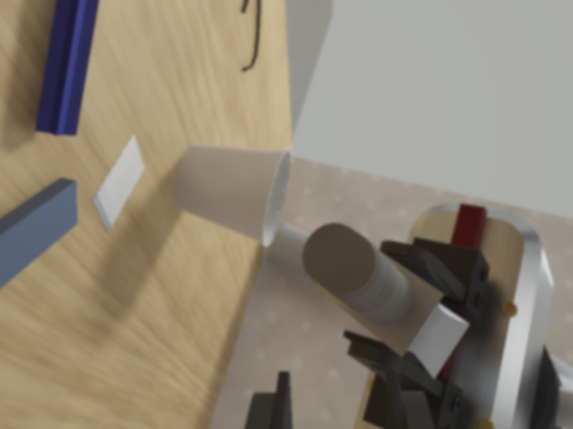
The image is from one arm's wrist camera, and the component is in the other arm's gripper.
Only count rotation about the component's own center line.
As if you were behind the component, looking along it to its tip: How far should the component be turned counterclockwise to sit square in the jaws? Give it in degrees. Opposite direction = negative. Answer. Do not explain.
-20

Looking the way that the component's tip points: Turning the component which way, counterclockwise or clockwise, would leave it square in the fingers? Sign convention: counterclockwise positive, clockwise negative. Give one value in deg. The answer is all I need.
-20

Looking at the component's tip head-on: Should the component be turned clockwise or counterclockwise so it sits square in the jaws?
Counterclockwise
